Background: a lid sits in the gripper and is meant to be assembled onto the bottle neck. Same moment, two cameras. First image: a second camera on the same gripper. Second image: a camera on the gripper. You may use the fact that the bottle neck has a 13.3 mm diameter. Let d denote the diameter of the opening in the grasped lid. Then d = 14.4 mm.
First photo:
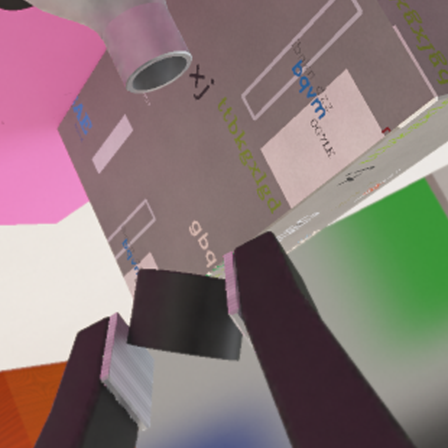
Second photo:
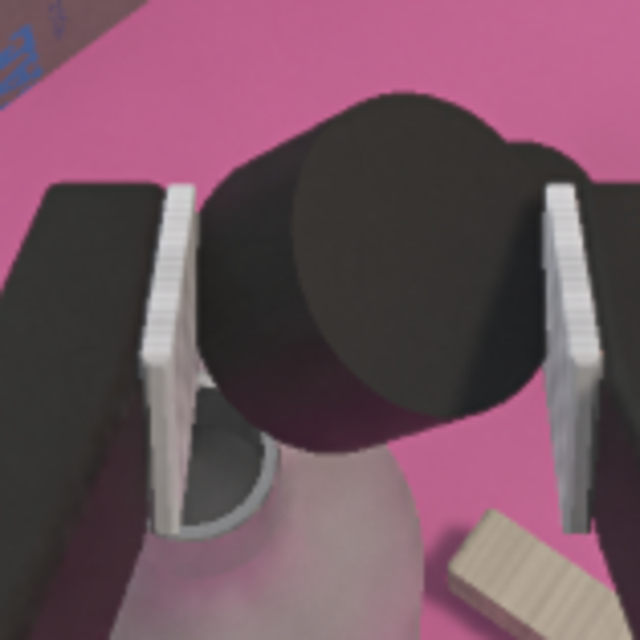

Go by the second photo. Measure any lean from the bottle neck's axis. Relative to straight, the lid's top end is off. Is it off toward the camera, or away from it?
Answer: toward
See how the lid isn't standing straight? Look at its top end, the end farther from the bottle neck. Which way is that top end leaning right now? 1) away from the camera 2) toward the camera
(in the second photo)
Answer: 2
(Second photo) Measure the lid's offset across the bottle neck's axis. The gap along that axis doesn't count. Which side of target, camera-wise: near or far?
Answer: Near.
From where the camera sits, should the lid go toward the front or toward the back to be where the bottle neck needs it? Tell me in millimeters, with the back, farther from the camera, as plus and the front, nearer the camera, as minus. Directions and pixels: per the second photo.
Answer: +2.9 mm
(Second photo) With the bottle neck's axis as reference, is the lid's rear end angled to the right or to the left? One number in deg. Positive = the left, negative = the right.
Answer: -32
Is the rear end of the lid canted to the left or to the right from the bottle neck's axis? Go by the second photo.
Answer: right
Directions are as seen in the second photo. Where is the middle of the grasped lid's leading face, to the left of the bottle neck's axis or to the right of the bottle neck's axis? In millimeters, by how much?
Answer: right, 9.9 mm
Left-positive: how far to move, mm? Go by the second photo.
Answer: 9.9 mm
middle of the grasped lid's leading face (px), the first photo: [193, 277]
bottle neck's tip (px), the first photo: [159, 73]
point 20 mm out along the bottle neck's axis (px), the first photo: [206, 169]
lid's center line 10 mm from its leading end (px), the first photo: [185, 336]
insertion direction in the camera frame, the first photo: [-0.42, -0.87, 0.25]
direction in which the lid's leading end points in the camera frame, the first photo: [0.15, -0.97, 0.17]
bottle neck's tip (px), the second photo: [192, 454]
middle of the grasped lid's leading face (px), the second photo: [316, 299]
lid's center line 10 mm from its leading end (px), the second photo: [407, 261]
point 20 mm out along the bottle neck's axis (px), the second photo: [172, 366]
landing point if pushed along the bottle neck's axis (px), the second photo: [326, 470]
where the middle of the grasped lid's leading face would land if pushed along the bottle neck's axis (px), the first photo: [110, 100]
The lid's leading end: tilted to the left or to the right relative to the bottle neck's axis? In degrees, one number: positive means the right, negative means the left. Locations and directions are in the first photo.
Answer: 34
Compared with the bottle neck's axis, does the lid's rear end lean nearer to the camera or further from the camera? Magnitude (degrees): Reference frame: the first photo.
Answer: further, 3°
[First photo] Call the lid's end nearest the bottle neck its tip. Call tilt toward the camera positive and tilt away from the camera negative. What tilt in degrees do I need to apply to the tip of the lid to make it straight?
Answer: -3°
